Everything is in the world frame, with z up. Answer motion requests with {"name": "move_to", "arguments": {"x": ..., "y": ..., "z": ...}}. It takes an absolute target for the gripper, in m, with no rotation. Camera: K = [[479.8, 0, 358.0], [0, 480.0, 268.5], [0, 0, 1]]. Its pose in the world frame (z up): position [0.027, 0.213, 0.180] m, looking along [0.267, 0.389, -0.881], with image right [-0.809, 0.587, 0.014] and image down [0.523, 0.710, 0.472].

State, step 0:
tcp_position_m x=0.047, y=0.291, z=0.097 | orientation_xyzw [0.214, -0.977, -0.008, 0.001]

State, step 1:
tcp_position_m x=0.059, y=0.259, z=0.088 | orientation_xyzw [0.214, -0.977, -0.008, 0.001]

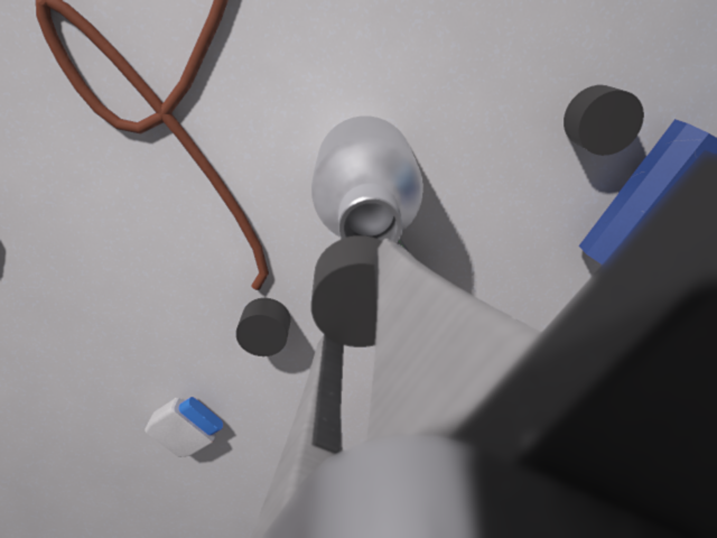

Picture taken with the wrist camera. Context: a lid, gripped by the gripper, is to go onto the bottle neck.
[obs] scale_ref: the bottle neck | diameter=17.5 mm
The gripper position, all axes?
x=0.059, y=0.259, z=0.088
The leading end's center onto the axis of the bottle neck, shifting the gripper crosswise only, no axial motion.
{"name": "move_to", "arguments": {"x": 0.053, "y": 0.257, "z": 0.088}}
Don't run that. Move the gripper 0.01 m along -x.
{"name": "move_to", "arguments": {"x": 0.049, "y": 0.259, "z": 0.088}}
